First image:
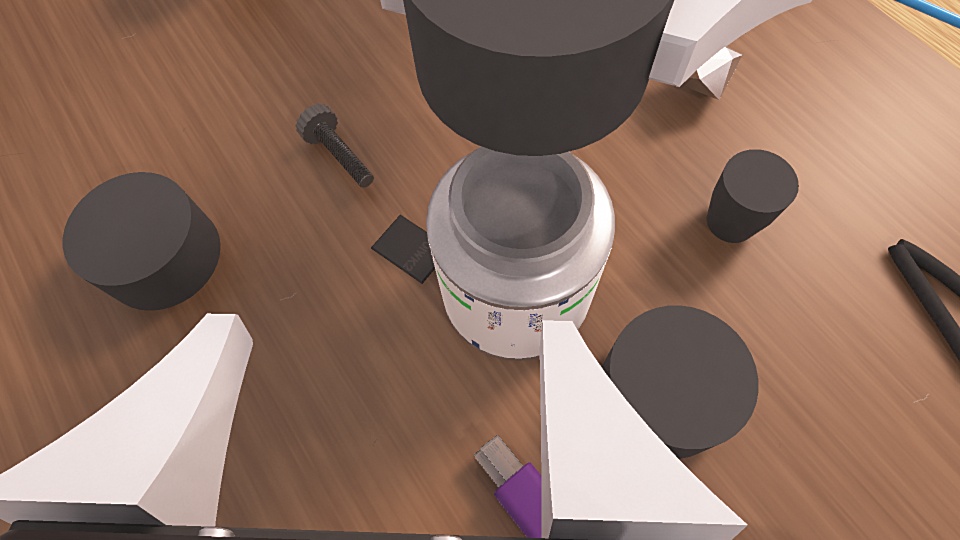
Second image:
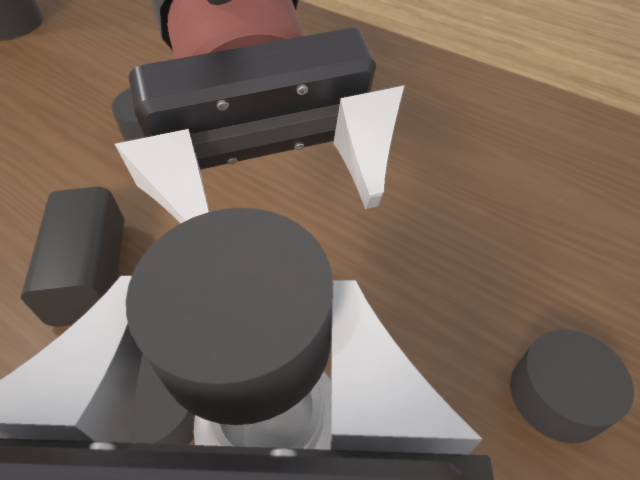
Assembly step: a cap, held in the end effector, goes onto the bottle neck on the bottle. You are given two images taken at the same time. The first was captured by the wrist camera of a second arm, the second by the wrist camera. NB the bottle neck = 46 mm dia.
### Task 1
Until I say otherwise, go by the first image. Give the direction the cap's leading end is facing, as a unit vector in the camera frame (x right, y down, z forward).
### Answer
[0.03, 0.40, 0.92]
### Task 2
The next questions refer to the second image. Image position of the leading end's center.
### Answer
(244, 337)
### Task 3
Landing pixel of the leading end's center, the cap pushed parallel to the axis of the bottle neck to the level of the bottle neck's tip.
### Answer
(263, 406)
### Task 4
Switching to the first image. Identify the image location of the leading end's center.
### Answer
(531, 59)
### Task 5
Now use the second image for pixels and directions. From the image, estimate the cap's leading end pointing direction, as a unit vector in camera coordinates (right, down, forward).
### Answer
[0.02, 0.62, 0.79]
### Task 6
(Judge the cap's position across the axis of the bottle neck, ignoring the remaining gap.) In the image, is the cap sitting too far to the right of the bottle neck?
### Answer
No
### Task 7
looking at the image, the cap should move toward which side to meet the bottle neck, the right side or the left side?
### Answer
the right side
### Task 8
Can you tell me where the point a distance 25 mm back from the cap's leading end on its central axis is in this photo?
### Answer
(232, 292)
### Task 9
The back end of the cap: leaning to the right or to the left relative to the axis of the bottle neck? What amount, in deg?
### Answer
left, 0.1°
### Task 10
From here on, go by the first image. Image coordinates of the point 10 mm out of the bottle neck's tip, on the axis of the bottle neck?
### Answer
(522, 177)
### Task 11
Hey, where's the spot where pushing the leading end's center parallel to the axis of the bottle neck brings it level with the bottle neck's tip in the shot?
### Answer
(523, 194)
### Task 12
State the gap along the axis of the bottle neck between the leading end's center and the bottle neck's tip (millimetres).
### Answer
59.7 mm
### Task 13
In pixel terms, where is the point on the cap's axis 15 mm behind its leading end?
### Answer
(535, 6)
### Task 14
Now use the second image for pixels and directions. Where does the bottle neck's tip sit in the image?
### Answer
(265, 405)
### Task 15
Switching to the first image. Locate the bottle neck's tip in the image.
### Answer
(521, 194)
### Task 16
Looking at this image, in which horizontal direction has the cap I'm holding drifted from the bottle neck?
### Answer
To the right.
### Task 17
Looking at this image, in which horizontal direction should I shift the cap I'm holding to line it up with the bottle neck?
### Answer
To the left.
